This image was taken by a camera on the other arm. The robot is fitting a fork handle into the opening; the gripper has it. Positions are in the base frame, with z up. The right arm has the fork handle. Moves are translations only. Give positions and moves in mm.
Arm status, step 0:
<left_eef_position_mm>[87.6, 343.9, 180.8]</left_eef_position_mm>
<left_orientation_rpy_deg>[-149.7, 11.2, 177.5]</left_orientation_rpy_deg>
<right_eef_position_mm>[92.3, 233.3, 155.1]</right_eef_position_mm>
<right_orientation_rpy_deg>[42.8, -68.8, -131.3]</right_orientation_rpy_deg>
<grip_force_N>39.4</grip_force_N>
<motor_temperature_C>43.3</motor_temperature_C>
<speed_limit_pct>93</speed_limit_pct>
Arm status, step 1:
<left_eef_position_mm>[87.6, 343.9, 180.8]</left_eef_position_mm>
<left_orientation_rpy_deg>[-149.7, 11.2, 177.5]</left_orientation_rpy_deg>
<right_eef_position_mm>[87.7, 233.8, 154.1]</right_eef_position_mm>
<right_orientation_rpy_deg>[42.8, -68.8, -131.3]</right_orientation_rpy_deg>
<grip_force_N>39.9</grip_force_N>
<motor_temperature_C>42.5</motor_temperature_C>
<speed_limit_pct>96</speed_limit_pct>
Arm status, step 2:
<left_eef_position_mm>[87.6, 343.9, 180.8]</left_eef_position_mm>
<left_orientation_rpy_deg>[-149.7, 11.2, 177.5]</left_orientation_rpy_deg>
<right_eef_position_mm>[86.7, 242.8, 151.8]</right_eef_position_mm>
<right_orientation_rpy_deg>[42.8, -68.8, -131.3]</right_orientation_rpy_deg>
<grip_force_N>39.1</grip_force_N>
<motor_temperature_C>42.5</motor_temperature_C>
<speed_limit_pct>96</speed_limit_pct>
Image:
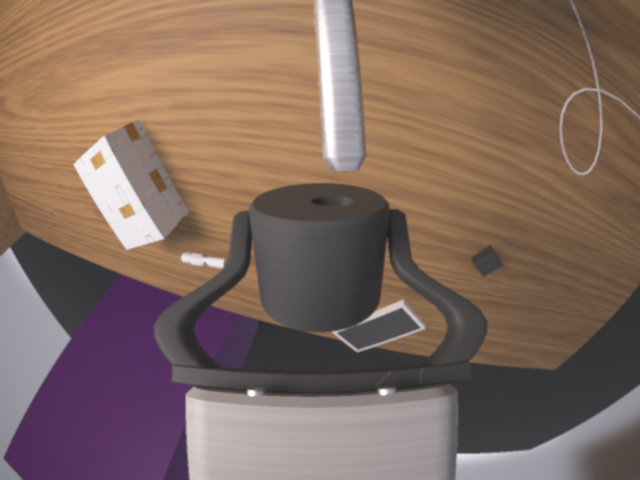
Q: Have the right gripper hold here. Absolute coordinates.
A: [86.7, 242.8, 151.8]
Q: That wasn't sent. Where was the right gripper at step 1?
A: [87.7, 233.8, 154.1]
